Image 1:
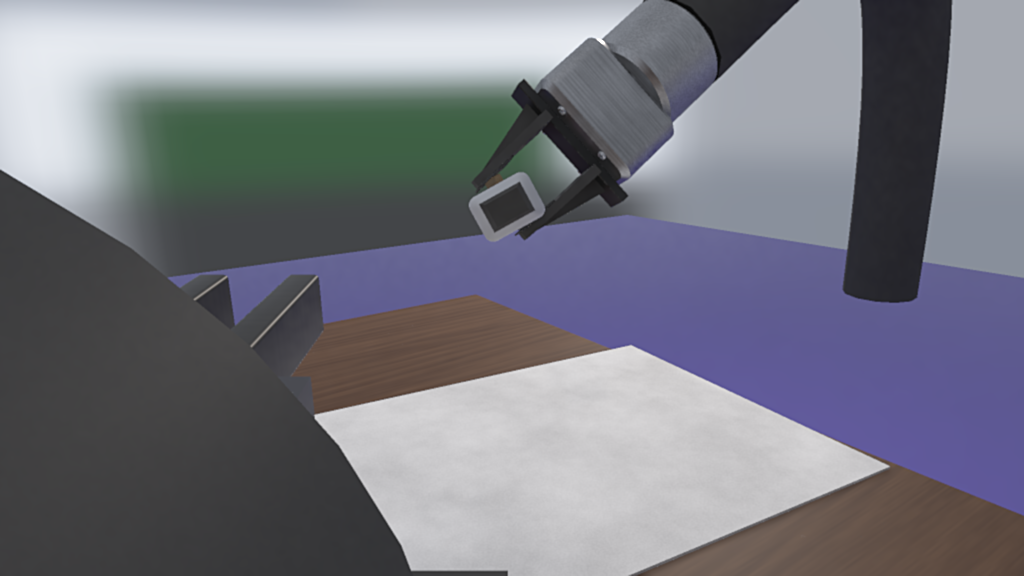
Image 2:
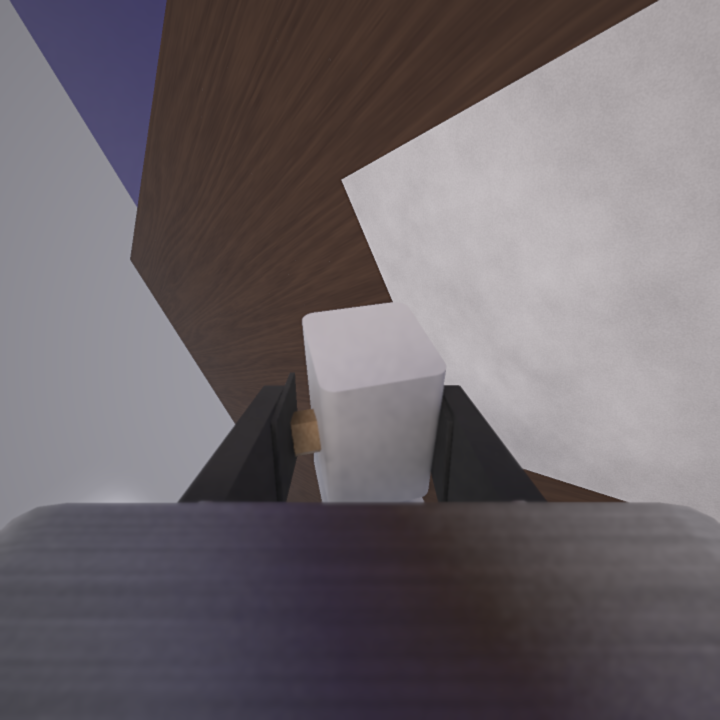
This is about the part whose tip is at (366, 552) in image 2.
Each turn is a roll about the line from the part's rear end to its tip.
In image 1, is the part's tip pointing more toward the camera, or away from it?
toward
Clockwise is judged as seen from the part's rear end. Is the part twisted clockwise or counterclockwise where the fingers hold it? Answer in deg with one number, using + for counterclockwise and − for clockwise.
14
